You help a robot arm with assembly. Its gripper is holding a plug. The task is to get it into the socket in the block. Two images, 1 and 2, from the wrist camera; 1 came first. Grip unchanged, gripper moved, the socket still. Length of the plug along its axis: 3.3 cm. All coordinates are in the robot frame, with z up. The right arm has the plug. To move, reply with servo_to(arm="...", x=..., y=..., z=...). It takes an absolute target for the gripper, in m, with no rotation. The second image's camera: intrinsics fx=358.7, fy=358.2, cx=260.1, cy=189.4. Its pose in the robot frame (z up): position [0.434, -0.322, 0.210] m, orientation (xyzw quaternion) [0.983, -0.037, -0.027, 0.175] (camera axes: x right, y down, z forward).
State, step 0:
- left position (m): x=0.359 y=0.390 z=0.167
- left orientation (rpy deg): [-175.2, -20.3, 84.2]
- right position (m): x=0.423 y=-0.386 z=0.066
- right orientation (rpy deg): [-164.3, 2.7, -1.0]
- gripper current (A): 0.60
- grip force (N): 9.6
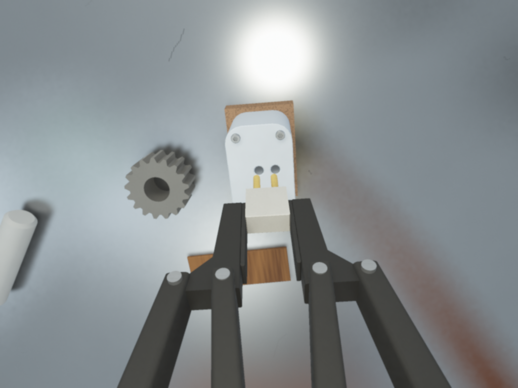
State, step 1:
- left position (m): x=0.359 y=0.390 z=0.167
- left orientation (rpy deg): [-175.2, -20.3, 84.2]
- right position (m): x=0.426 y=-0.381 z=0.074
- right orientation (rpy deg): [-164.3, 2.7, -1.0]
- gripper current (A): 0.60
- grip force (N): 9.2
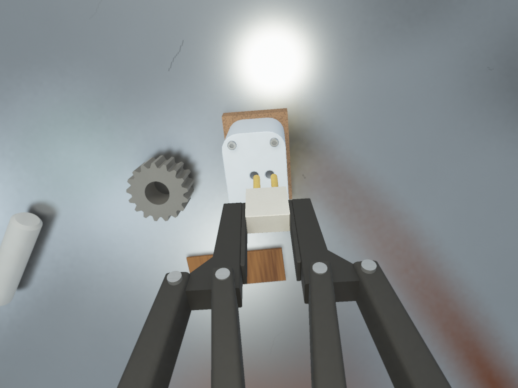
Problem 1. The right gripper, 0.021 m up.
servo_to(arm="right", x=0.426, y=-0.381, z=0.095)
